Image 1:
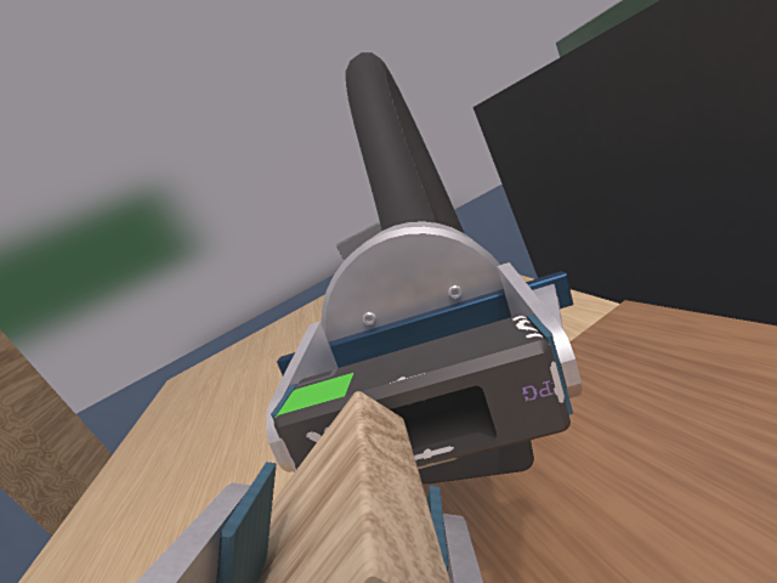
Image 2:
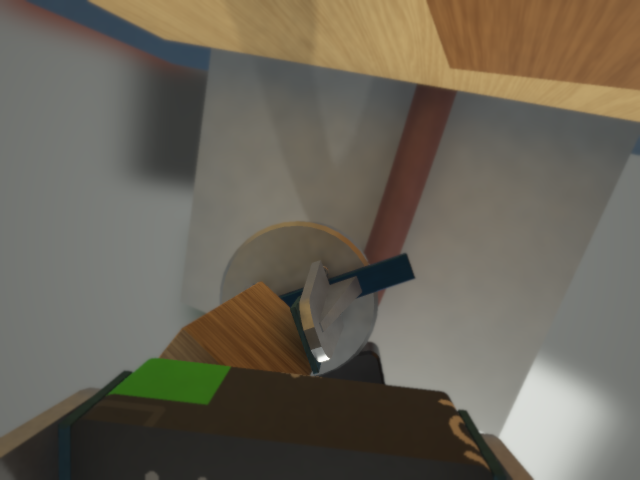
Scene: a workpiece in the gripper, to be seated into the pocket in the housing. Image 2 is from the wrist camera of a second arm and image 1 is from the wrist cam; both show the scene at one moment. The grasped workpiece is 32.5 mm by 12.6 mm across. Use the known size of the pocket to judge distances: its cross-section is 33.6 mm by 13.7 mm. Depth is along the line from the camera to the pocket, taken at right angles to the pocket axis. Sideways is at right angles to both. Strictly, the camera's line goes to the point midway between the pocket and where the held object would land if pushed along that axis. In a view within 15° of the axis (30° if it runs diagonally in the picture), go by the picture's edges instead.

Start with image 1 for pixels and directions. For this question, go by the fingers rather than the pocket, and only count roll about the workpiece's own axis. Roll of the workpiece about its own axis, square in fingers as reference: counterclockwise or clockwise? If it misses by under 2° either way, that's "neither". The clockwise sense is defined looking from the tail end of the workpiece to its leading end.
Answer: Clockwise

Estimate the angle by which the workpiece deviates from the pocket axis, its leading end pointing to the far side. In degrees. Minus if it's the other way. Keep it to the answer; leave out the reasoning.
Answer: 4

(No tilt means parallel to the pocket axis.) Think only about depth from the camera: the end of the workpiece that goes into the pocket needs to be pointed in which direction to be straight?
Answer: Toward the camera

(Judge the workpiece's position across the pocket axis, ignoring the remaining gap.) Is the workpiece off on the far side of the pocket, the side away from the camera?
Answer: Yes

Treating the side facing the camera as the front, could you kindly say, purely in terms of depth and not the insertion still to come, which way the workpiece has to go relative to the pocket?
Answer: Toward the front

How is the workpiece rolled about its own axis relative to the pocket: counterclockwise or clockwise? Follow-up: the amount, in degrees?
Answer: Counterclockwise, 34°

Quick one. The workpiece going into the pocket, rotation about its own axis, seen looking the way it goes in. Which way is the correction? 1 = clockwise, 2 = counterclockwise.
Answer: 1
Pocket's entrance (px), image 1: (415,432)
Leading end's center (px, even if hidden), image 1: (336,464)
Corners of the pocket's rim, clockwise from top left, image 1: (333,424), (481,383), (498,439), (354,476)
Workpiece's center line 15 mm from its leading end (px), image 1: (334,515)
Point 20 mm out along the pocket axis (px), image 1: (413,498)
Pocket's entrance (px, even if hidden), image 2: (289,413)
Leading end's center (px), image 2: (218,392)
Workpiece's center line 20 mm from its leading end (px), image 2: (255,352)
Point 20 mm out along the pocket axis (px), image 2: (300,365)
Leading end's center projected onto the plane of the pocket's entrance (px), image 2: (209,406)
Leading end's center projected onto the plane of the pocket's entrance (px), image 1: (340,449)
